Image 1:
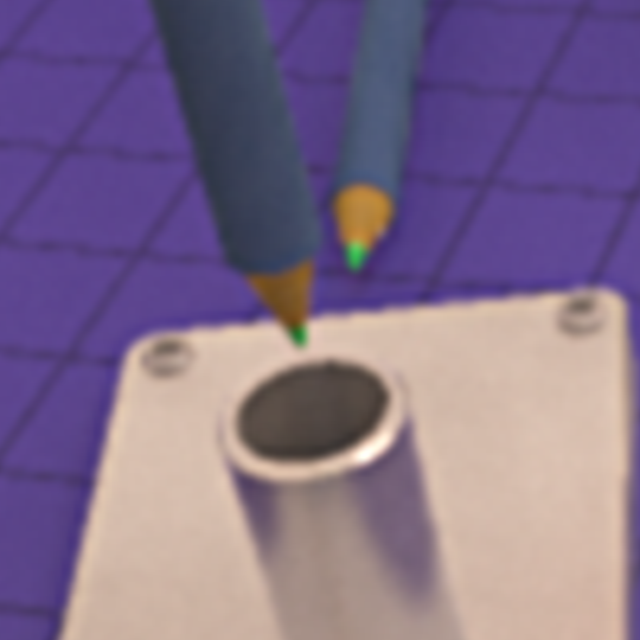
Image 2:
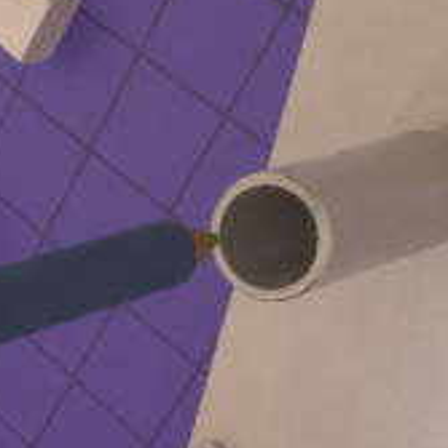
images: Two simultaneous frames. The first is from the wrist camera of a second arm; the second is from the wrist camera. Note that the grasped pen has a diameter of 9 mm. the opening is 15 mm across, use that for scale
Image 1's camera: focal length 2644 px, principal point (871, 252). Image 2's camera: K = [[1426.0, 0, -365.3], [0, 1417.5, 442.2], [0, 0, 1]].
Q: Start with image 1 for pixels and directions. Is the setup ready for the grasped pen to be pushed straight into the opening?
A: Yes. It's lined up and straight, so push it straight in.
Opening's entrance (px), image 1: (312, 411)
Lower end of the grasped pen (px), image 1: (301, 346)
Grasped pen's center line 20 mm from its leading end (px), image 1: (253, 175)
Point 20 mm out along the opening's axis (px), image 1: (266, 248)
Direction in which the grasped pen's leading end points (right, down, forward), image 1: [0.07, 0.78, 0.62]
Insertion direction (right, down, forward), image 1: [0.07, 0.78, 0.62]
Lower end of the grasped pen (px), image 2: (222, 237)
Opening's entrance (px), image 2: (267, 238)
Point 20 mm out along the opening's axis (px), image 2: (178, 266)
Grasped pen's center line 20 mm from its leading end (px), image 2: (127, 265)
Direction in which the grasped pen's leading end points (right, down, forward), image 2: [0.81, -0.26, 0.52]
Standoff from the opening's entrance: 9.5 mm
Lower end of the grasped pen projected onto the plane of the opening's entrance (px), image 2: (263, 224)
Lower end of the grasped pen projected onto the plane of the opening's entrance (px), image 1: (321, 421)
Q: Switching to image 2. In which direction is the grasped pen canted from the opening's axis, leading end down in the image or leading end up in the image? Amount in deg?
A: 0°
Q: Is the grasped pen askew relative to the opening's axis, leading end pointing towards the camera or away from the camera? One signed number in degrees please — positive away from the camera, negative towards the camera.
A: 0
